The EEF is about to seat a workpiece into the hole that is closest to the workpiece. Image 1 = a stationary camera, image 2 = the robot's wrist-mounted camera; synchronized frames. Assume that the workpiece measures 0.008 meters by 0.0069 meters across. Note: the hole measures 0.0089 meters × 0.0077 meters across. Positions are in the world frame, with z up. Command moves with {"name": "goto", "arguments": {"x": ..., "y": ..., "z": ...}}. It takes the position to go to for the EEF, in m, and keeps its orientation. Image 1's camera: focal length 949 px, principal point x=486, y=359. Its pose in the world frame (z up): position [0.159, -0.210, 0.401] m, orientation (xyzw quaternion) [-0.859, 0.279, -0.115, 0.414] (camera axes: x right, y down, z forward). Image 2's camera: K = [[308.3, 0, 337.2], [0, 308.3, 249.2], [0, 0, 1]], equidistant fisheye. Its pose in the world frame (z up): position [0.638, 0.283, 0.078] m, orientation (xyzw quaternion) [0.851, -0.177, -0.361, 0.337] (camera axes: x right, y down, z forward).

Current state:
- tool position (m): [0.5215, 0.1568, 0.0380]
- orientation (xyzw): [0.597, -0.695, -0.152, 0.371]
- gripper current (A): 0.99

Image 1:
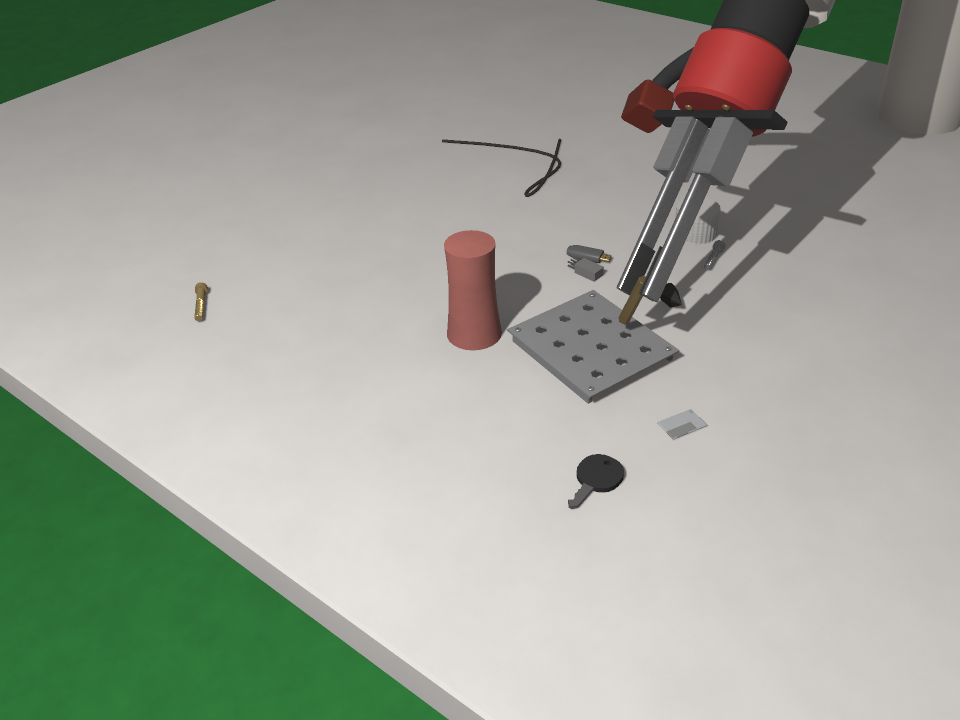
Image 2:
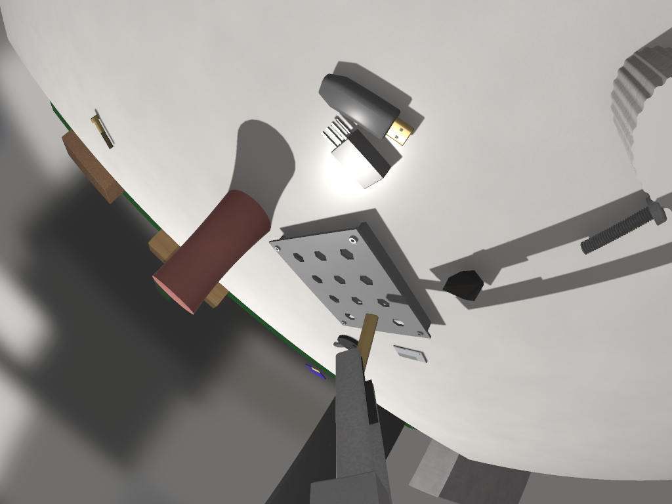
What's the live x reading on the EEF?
0.5215
